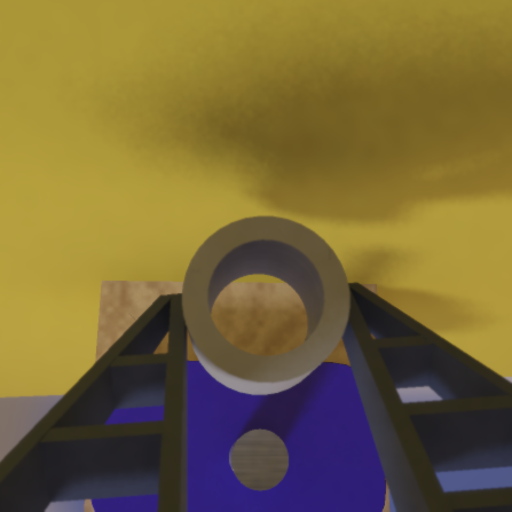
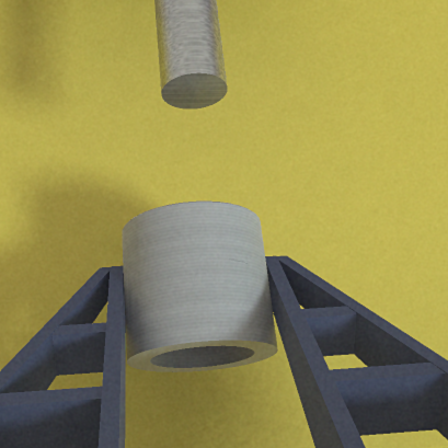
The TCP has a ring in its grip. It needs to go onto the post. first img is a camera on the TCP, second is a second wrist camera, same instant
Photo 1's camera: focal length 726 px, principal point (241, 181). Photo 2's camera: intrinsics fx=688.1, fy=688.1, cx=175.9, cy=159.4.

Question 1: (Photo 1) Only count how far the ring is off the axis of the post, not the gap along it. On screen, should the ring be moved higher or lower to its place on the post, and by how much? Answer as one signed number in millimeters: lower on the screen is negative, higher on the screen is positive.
-19 mm
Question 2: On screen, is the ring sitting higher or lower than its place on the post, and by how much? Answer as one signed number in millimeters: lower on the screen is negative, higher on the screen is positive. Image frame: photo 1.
+19 mm
